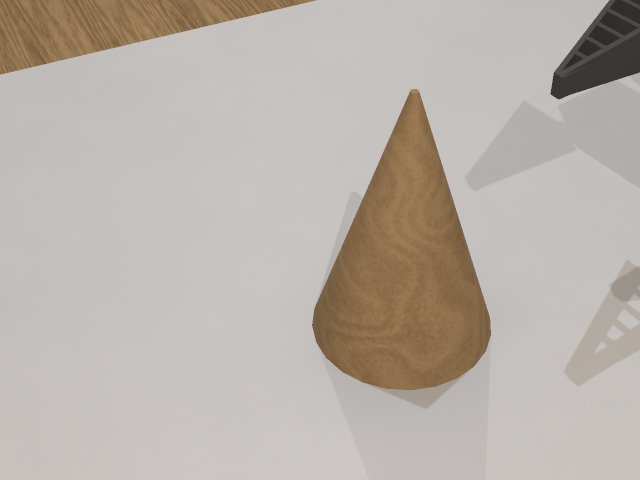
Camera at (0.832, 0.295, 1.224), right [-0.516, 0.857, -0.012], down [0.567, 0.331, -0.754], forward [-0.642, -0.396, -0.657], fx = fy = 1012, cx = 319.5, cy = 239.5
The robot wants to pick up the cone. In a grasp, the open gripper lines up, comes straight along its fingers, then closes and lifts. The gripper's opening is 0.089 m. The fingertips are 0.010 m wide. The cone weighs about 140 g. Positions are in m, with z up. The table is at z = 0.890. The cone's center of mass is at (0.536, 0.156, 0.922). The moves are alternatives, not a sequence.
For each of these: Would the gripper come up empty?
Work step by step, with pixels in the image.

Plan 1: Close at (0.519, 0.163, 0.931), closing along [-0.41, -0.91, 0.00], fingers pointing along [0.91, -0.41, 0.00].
Open fingertips: (377, 189) and (507, 297)
Their height above the table: 0.041 m
Way in: clear.
The fingers overlap it by 0.011 m from their tips.
They meet a corner or a slope.
That's too steep for friction to hold.
Answer: Yes.

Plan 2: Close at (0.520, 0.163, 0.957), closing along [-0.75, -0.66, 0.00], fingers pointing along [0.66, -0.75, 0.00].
Open fingertips: (413, 134) and (470, 263)
Their height above the table: 0.067 m
Way in: clear.
The fingers overlap it by 0.005 m from their tips.
They meet a corner or a slope.
That's too steep for friction to hold.
Answer: Yes.

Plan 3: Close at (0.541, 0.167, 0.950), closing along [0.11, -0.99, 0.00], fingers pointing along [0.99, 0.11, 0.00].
Open fingertips: (326, 210) and (530, 267)
Their height above the table: 0.060 m
Way in: clear.
The fingers overlap it by 0.030 m from their tips.
Width at the pads: 0.046 m
Once gripped, the pads press on it about 20° from head-on.
Weight: about 140 g
Center of mass: (404, 269)
The pads can hold that.
Answer: No.
